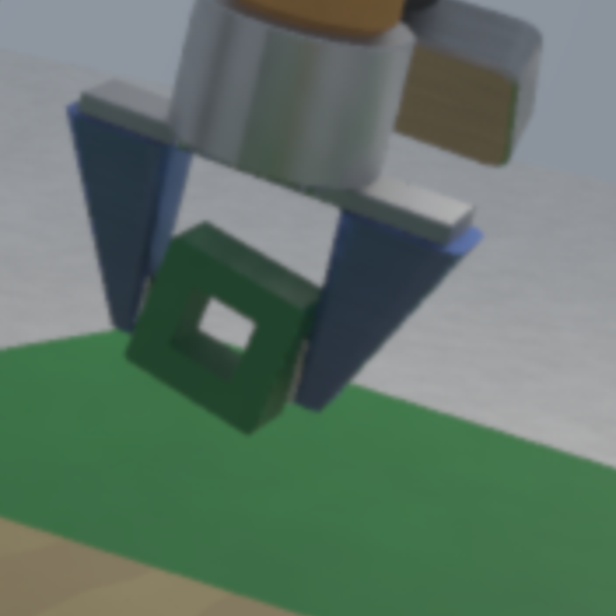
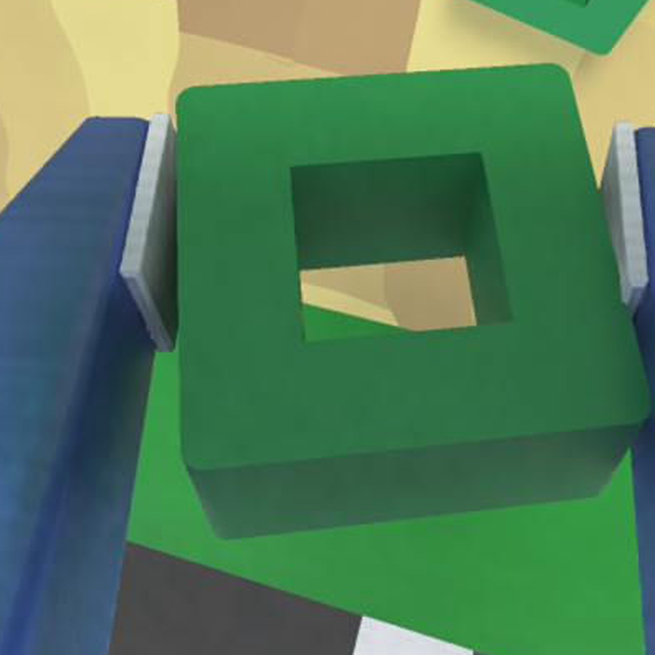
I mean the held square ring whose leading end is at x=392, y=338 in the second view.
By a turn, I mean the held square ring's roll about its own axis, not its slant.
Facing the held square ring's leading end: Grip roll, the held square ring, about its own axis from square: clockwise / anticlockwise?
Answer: clockwise

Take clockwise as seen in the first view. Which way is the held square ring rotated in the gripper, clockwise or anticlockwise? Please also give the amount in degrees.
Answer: 8.8° clockwise
